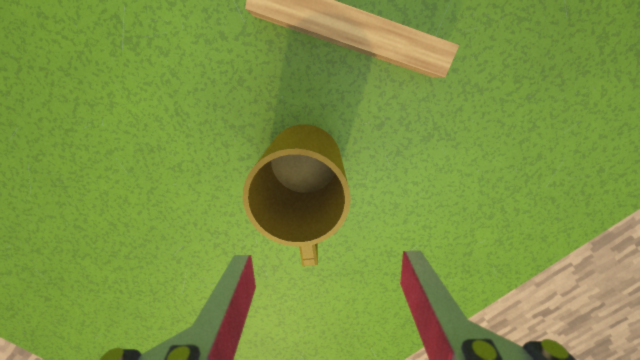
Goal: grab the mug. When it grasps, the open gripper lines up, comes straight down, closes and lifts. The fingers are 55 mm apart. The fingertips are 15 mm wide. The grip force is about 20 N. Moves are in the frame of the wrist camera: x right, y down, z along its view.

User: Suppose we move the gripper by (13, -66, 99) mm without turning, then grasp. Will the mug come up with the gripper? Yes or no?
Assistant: No

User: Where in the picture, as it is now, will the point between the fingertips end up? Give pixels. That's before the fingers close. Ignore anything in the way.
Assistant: (341, 135)

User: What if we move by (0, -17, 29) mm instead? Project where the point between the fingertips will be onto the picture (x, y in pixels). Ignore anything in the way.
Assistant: (325, 213)

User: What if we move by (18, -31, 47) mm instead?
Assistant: (357, 184)
